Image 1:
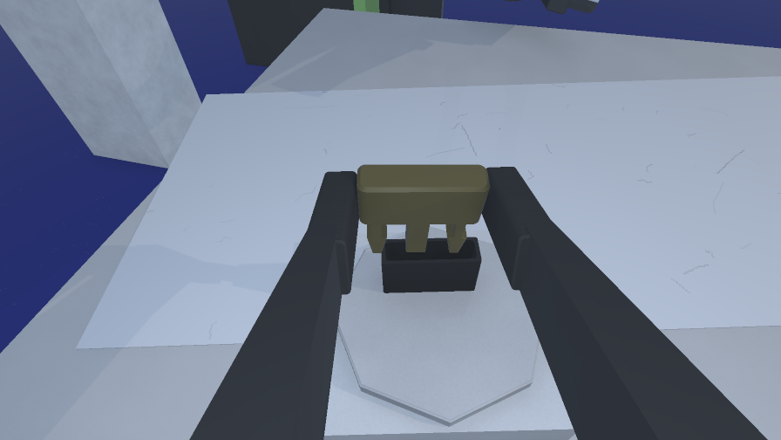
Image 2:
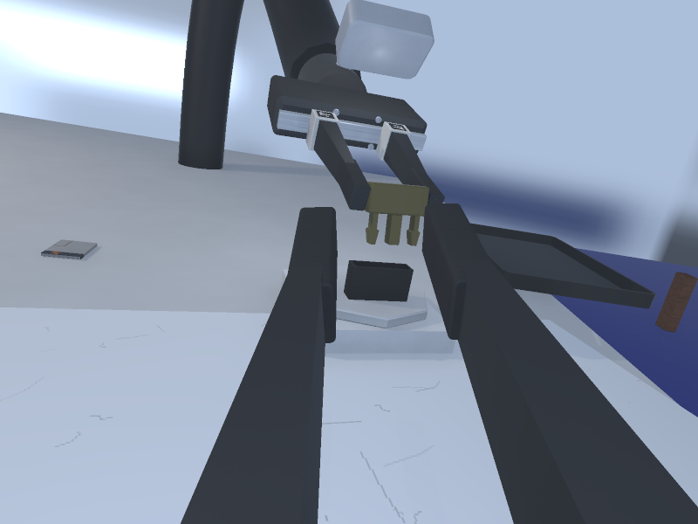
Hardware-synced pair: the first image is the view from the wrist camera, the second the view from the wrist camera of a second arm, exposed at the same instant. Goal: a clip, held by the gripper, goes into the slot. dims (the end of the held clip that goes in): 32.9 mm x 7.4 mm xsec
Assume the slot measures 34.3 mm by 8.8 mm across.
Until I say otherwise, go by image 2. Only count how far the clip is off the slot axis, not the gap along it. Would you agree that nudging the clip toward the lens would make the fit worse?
No
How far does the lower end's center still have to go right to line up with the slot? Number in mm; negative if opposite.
-3.4
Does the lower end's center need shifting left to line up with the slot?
Yes
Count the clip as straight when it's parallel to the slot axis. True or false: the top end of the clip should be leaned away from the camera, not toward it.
False
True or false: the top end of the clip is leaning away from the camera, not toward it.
True
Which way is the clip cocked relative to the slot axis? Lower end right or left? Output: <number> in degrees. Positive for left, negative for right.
-4
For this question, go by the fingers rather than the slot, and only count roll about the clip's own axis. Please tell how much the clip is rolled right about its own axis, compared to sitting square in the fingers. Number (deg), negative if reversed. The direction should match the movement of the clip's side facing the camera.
0
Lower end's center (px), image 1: (415, 244)
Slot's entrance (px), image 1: (430, 250)
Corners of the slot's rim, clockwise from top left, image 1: (385, 242), (474, 239), (477, 258), (385, 260)
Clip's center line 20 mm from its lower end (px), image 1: (419, 208)
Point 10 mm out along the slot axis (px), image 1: (431, 233)
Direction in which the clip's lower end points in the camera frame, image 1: [-0.02, 0.59, 0.81]
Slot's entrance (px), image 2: (381, 265)
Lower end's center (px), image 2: (391, 243)
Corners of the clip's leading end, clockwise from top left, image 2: (366, 241), (411, 243), (416, 246), (370, 244)
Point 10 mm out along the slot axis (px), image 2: (384, 249)
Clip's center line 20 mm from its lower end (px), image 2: (395, 210)
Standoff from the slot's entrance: 11.7 mm
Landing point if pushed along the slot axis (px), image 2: (387, 262)
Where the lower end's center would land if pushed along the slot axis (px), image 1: (414, 263)
